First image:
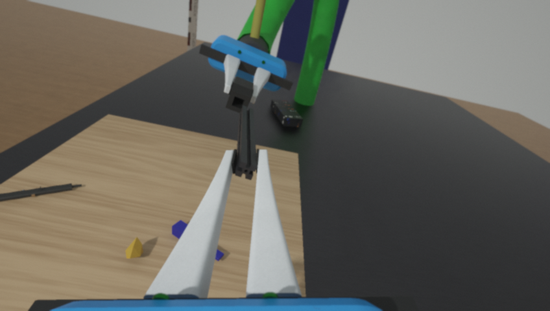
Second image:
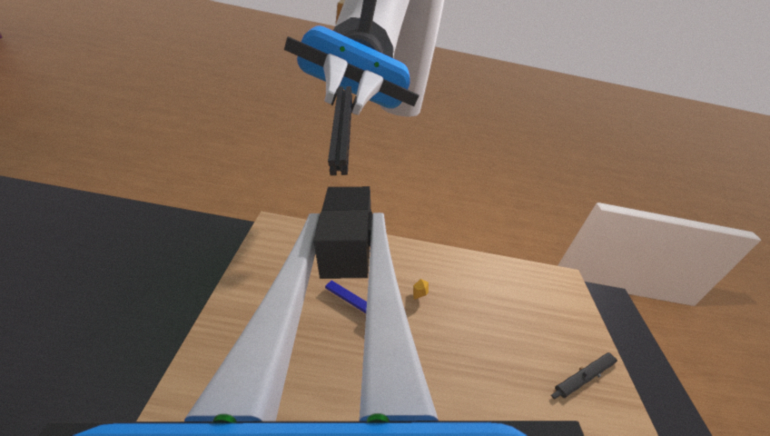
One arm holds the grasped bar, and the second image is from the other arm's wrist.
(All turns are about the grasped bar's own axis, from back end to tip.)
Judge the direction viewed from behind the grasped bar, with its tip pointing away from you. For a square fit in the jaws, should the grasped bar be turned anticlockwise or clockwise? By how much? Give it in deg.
Anticlockwise, 25 degrees
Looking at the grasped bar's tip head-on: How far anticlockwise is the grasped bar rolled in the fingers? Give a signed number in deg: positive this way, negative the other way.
+25
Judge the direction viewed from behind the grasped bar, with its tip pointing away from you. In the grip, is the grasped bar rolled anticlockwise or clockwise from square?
Clockwise
